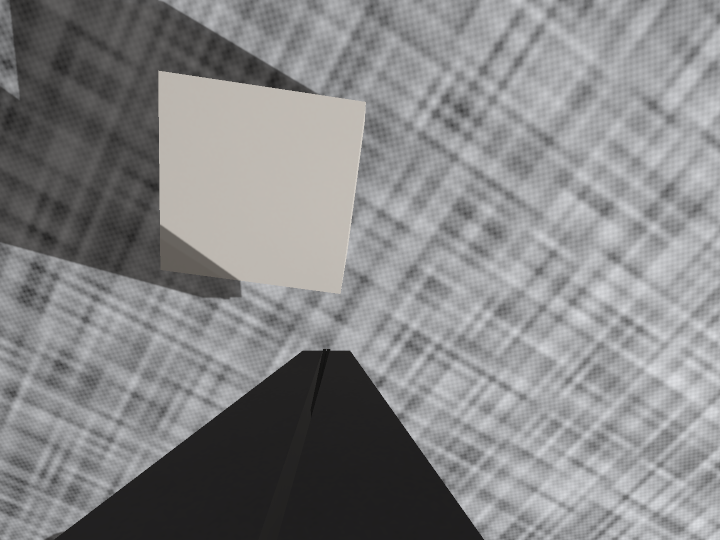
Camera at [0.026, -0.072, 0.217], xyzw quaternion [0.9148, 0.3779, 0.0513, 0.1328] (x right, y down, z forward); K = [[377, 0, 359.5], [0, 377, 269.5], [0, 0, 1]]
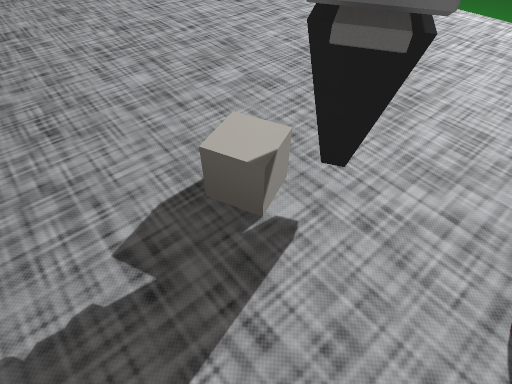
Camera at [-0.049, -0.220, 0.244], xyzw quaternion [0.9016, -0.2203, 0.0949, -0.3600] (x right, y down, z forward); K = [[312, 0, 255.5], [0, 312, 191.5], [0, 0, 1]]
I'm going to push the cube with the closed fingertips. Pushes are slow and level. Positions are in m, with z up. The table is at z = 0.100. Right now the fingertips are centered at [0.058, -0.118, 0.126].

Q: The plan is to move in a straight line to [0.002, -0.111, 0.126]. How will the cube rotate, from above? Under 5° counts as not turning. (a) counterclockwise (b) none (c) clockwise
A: c

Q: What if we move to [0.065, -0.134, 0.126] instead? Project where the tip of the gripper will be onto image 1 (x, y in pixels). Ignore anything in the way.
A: [304, 420]

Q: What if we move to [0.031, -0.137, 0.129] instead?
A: [201, 359]
